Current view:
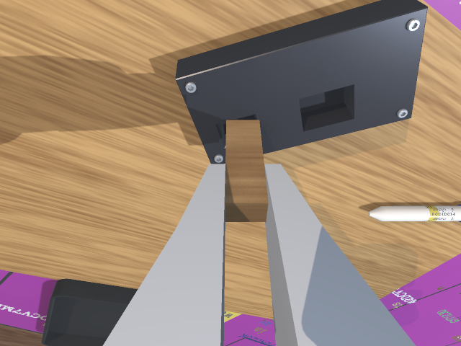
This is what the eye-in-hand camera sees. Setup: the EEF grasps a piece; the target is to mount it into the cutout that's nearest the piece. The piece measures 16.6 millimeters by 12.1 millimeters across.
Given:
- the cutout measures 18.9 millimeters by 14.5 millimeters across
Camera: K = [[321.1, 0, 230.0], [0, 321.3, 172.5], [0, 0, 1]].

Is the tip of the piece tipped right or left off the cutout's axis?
Right
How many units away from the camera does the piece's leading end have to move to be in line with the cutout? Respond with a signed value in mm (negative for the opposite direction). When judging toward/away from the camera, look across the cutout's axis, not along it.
2
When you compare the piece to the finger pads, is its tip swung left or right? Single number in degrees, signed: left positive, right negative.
0
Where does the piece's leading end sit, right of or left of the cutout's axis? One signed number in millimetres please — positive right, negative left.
2
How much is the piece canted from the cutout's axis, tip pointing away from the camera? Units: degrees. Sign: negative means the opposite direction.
-1
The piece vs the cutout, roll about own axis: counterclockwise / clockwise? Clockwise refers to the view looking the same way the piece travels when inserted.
Clockwise
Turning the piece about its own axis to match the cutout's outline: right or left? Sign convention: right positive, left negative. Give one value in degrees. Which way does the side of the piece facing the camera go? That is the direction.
-15
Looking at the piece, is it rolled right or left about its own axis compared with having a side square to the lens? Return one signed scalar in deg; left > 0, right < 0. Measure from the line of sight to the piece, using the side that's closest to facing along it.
-4
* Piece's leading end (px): (242, 129)
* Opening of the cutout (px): (239, 131)
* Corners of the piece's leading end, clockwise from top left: (226, 119), (259, 119), (257, 139), (226, 139)
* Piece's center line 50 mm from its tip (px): (245, 205)
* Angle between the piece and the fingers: 6 deg
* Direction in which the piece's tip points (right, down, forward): [0.00, -0.70, 0.71]
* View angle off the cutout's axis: 36 deg
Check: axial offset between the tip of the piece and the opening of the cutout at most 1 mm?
Yes
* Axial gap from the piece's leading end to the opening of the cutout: 1 mm
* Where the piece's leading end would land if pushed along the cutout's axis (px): (242, 128)
